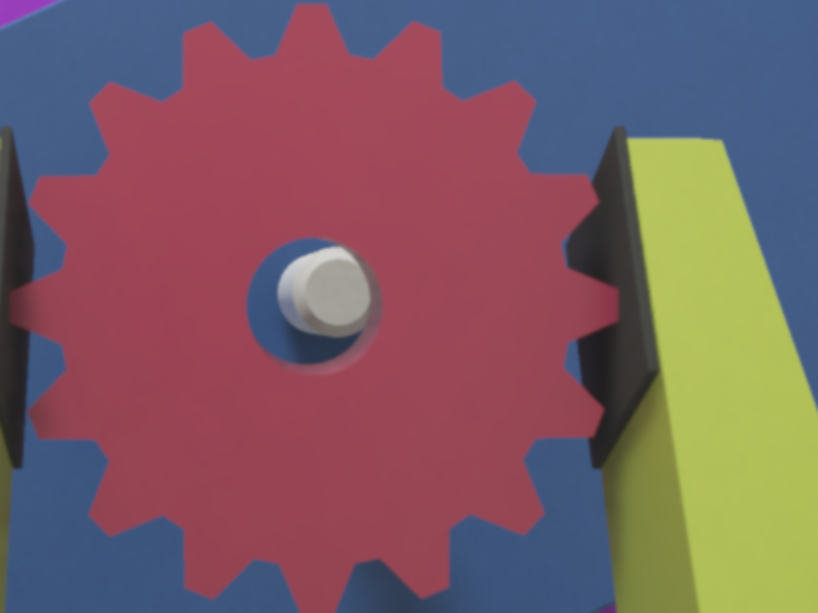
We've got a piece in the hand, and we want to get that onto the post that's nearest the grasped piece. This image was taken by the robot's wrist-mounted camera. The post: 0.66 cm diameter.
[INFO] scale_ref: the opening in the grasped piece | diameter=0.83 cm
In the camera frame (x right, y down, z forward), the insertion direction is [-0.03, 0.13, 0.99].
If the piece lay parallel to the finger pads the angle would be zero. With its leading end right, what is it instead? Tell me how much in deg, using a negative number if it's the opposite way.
0
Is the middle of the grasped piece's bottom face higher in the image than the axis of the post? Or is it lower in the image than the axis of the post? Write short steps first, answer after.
Leading end at (306, 300), post at (338, 292)
Gap along the axis ≈ 14.7 mm
Pushed straight on, it lands at (289, 301)
Its miss has a component of 9.7 px down in the image
Scale that way ≈ 13.62 px/mm
Offset = 9.7 / 13.62 = 0.7 mm
Answer: lower
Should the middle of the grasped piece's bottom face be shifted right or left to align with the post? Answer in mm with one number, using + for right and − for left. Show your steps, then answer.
Leading end at (306, 300), post at (338, 292)
Gap along the axis ≈ 14.7 mm
Pushed straight on, it lands at (289, 301)
Its miss has a component of 48.6 px left
Scale that way ≈ 13.49 px/mm
Offset = 48.6 / 13.49 = 3.6 mm
Answer: +3.6
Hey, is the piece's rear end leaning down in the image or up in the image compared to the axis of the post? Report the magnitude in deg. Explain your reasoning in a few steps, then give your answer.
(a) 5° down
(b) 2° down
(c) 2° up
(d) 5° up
Leading end at (306, 300)
10 mm back along its center line: (316, 306)
If it were straight, that would be at (320, 300)
The difference has a component of 6.9 px down in the image
At about 16.85 px/mm, that's 6.9 / 16.85 = 0.4 mm
Its rear end leans asin(0.4 / 10) = 2° that way, so its leading end points up in the image
Answer: b
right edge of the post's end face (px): (371, 292)
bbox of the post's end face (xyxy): [305, 259, 371, 325]
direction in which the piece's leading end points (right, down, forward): [0.00, 0.09, 1.00]
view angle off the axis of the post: 6°
